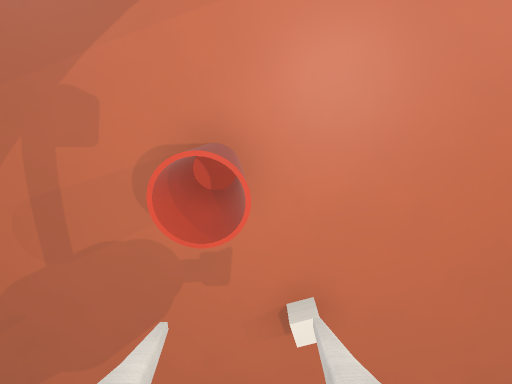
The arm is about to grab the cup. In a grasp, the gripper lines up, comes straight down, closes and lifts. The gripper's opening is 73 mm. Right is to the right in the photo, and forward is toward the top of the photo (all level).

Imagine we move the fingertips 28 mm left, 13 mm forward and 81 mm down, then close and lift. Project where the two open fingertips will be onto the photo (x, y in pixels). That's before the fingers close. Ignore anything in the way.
(157, 232) and (256, 229)

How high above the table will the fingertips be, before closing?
68 mm

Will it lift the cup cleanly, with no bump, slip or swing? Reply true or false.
false
